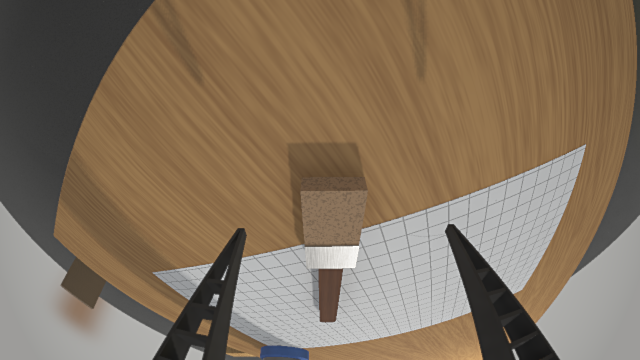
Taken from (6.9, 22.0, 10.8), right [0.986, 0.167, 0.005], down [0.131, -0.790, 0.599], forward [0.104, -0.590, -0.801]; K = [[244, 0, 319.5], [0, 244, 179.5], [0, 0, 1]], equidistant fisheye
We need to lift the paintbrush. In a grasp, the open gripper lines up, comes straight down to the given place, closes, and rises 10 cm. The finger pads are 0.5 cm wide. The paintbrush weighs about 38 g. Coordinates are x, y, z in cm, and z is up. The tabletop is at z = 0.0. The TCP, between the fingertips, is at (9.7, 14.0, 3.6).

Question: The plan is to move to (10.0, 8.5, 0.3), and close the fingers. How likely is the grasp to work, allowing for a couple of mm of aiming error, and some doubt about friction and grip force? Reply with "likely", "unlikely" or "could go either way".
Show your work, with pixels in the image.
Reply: Open fingertips: (262, 246) and (396, 245)
Their height above the table: 0.3 cm
Way in: clear.
The fingers overlap it by 1.0 cm from their tips.
Width at the pads: 3.4 cm
Once gripped, the pads press on it head-on.
Weight: about 38 g
Center of mass: (330, 267), 2.1 cm horizontally from the middle of where it's gripped
The pads can hold that.
Answer: likely

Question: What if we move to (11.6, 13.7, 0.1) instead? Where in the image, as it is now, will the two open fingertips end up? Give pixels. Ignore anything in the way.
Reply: (291, 193) and (447, 191)

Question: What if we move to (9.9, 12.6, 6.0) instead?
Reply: (242, 293) and (451, 284)

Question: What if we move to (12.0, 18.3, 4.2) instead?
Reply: (305, 169) and (528, 171)

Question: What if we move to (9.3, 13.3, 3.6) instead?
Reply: (238, 239) and (433, 236)
